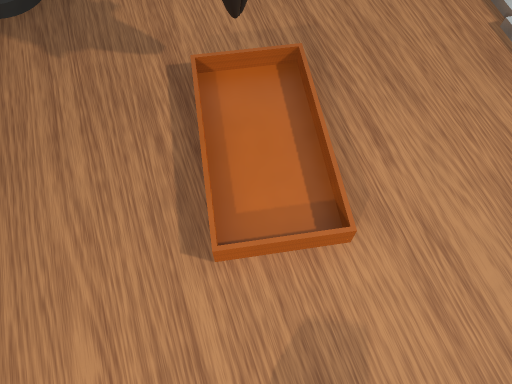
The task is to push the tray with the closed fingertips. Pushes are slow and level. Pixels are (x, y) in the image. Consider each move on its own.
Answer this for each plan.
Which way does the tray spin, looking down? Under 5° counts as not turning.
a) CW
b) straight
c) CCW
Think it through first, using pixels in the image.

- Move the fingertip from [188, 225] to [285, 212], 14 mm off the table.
Center of mass: [263, 143]
Looking along the push, its line passes 73 mm right of the center of mass.
Pushing on the right turns it counterclockwise.
Answer: c

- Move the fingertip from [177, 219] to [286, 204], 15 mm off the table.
Center of mass: [263, 143]
Looking along the push, its line passes 67 mm right of the center of mass.
Pushing on the right turns it counterclockwise.
Answer: c
